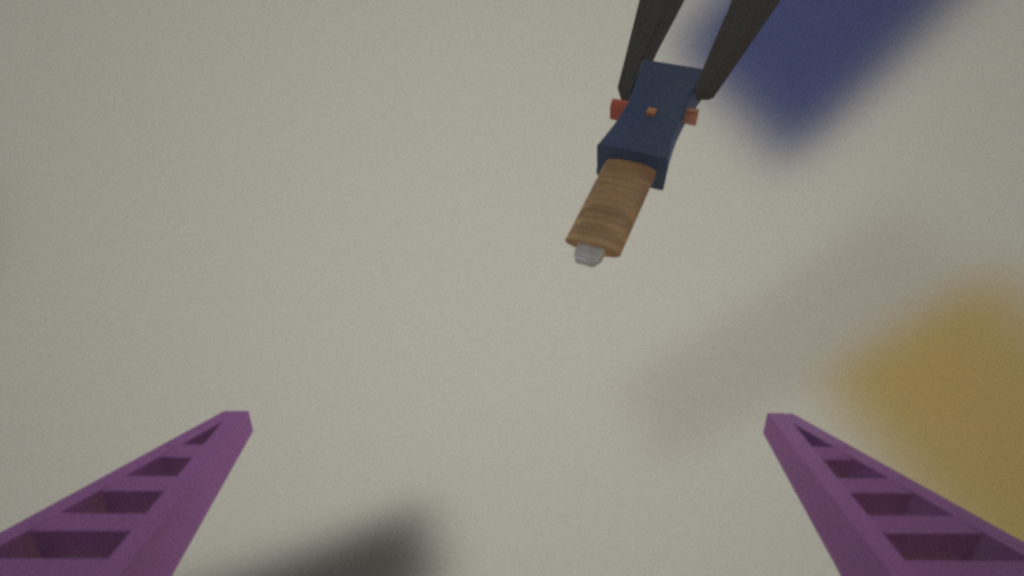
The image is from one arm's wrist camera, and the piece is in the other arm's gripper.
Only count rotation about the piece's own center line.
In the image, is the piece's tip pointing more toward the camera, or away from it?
toward

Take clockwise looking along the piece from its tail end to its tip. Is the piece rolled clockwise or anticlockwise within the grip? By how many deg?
anticlockwise, 15 deg

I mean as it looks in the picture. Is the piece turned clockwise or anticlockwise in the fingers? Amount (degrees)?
clockwise, 15 deg
